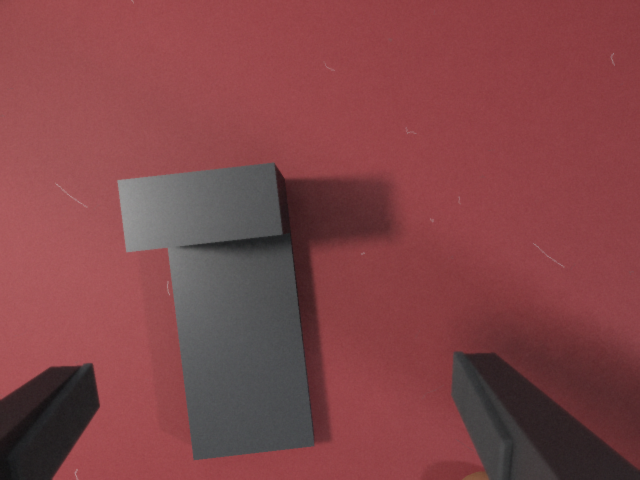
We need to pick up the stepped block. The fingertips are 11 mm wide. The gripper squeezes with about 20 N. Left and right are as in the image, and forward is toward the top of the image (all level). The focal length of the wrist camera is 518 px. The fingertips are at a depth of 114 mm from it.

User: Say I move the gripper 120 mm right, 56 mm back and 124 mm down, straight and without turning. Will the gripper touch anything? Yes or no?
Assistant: No
